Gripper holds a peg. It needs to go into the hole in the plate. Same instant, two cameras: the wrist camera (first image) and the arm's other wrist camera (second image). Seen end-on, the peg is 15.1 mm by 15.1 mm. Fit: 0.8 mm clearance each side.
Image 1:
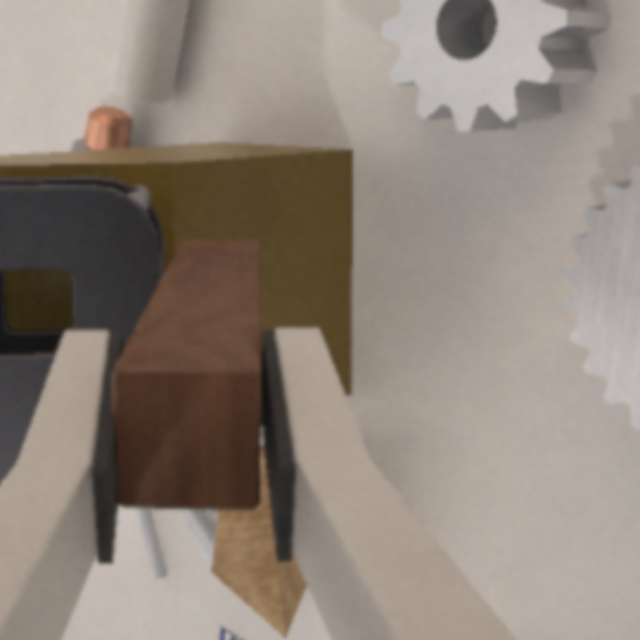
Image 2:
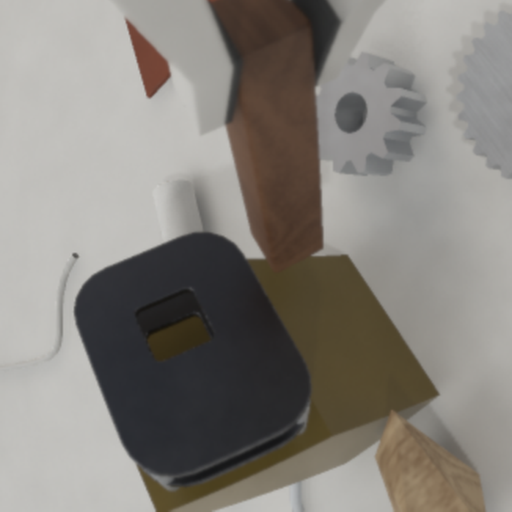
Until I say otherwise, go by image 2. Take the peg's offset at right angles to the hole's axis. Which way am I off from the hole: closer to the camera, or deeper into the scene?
Deeper into the scene.
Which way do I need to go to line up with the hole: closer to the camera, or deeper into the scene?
Closer to the camera.
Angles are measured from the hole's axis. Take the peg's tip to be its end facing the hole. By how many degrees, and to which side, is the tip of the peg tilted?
4° to the right
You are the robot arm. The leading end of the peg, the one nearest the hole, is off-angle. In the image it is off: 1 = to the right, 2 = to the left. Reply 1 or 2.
1
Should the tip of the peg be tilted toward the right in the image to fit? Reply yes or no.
no
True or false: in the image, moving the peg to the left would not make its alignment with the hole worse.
True
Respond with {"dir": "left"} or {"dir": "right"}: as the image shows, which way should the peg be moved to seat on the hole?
{"dir": "left"}
